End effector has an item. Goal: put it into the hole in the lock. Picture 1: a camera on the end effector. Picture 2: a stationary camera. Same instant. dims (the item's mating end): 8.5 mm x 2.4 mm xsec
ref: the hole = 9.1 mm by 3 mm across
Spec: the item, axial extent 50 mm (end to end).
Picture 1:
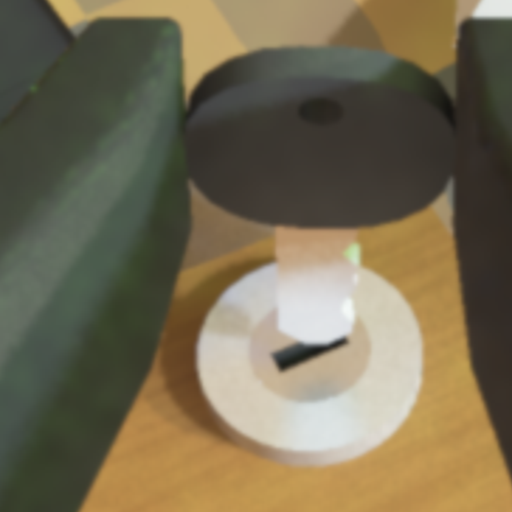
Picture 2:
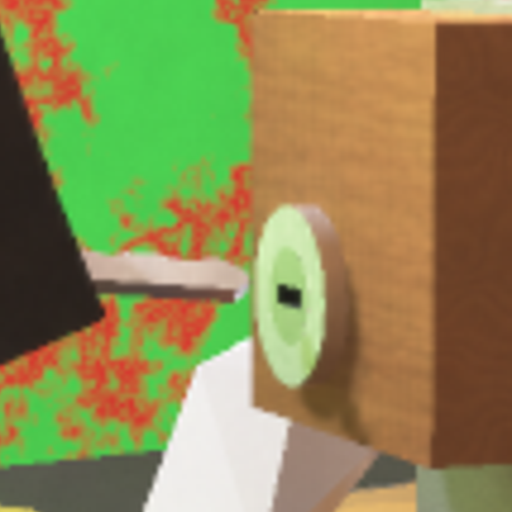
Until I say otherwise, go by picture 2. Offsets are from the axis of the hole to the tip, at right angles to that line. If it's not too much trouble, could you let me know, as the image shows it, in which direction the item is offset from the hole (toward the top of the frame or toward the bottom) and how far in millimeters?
Toward the top of the frame, 2 mm
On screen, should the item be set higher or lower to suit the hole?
lower
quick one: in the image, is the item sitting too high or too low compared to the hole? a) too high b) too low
a
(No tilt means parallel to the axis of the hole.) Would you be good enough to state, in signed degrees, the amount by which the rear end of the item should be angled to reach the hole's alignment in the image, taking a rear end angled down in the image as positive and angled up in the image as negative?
+6°
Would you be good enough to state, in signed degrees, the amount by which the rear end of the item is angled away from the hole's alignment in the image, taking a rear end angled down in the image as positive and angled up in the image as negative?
-6°
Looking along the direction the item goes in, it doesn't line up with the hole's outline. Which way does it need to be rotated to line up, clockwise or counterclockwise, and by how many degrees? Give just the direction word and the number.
counterclockwise 27
